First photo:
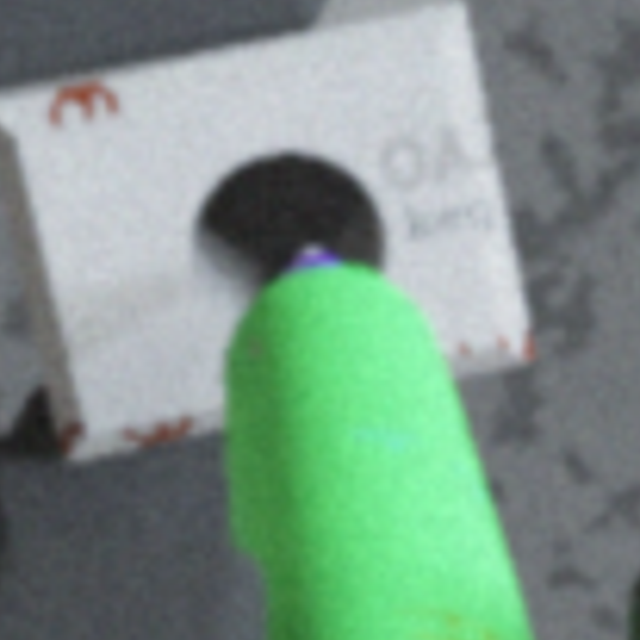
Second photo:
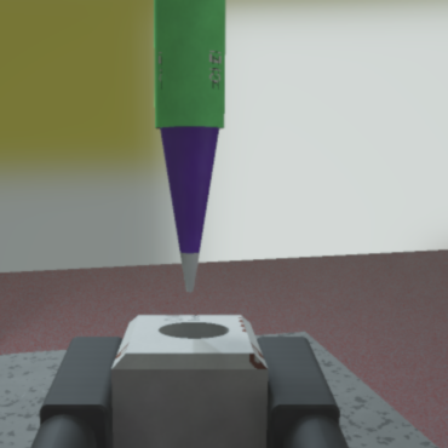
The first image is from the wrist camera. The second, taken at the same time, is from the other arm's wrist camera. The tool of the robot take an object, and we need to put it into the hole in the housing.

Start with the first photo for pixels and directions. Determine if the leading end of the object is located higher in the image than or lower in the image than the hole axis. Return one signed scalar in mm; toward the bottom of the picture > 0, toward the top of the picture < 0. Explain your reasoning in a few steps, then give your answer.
Leading end at (309, 256), hole at (288, 248)
Gap along the axis ≈ 7.1 mm
Pushed straight in, it lands at (305, 233)
Its miss has a component of 14.8 px toward the top of the picture
Scale that way ≈ 14.48 px/mm
Offset = 14.8 / 14.48 = 1.0 mm
So: -1.0
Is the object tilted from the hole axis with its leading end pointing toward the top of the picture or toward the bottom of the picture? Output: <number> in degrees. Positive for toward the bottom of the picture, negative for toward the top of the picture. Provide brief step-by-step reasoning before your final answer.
Leading end at (309, 256)
50 mm back along its center line: (350, 475)
If it were straight, that would be at (350, 475)
The difference has a component of 0.0 px toward the top of the picture
At about 18.75 px/mm, that's 0.0 / 18.75 = 0.0 mm
Its rear end leans asin(0.0 / 50) = 0° that way
So: 0
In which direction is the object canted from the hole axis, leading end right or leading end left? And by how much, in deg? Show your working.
Leading end at (309, 256)
50 mm back along its center line: (350, 475)
If it were straight, that would be at (350, 475)
The difference has a component of 0.0 px right
At about 19.53 px/mm, that's 0.0 / 19.53 = 0.0 mm
Its rear end leans asin(0.0 / 50) = 0° that way
So: 0°
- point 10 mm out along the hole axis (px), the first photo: (294, 282)
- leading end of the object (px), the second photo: (189, 291)
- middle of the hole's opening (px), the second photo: (193, 329)
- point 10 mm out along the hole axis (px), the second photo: (194, 277)
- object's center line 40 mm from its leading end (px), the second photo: (189, 67)
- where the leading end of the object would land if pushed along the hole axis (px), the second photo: (189, 328)
